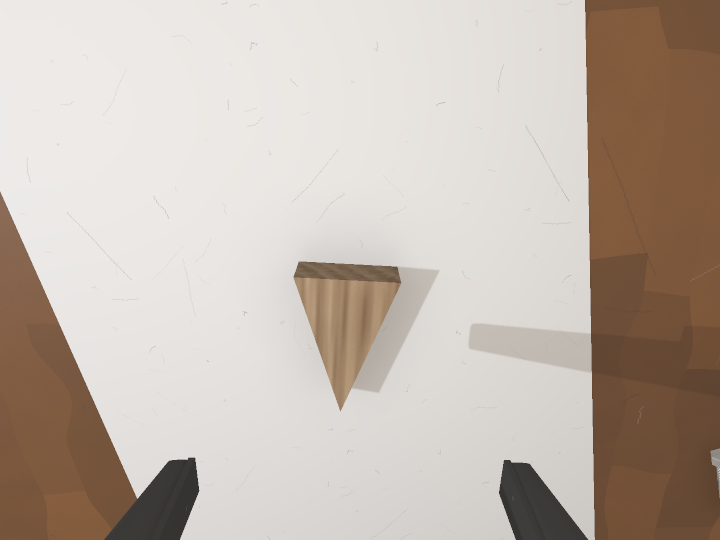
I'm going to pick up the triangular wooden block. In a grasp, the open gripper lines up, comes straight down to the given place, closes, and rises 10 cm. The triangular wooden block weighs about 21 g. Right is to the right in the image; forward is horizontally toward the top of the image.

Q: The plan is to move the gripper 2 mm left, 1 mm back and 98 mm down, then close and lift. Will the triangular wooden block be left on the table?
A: No

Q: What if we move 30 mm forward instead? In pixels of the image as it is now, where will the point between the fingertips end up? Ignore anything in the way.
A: [349, 384]

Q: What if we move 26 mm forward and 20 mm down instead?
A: [350, 358]
